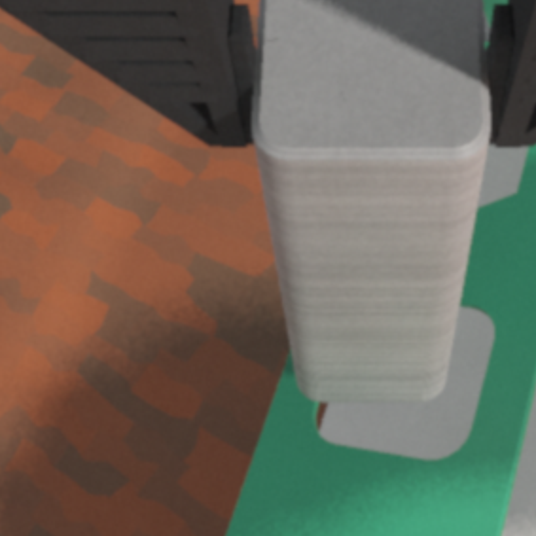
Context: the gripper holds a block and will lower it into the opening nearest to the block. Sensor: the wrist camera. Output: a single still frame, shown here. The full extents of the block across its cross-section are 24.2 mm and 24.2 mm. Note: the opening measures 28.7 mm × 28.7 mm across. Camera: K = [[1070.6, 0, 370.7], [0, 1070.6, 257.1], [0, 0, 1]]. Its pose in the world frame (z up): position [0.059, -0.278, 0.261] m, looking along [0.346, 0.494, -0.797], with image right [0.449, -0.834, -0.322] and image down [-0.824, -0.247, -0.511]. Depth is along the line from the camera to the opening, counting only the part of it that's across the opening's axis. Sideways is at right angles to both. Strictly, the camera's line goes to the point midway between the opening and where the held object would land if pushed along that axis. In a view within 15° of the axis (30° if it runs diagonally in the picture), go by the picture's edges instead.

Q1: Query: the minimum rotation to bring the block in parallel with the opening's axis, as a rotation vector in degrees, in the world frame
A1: [-19, -4, 0]
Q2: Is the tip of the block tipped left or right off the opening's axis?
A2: left
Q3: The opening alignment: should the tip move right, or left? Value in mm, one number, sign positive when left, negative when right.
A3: -0.6
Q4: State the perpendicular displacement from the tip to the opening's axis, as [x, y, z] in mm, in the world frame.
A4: [-1.7, -4.0, 0.0]
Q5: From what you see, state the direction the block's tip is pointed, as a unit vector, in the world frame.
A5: [-0.06, 0.33, -0.94]
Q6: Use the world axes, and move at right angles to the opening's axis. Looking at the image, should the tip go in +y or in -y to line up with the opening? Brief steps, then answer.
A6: Move right ≈ 0.6 mm, along [0.85, -0.52, 0.00]
Move away from the camera ≈ -4.3 mm, along [0.52, 0.85, 0.00]
y: 0.6 × -0.52 + -4.3 × 0.85 = -4.0 mm
Answer: -y
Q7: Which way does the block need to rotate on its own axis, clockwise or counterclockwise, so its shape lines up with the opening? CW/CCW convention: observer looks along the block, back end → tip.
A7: clockwise
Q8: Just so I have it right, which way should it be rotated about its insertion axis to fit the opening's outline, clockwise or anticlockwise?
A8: Clockwise
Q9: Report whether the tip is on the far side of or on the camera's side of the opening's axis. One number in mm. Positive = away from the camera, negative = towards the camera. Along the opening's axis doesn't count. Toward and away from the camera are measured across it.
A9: 4.3
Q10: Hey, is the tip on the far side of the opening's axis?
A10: yes
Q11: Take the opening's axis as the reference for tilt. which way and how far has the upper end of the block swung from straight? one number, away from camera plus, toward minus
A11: -15°
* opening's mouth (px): (402, 372)
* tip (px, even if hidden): (371, 334)
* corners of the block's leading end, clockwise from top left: (305, 273), (436, 273), (440, 398), (301, 398)
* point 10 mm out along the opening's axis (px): (384, 346)
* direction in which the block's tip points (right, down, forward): [0.00, 0.45, 0.89]
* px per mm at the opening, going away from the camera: 5.1
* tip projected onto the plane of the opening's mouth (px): (387, 357)
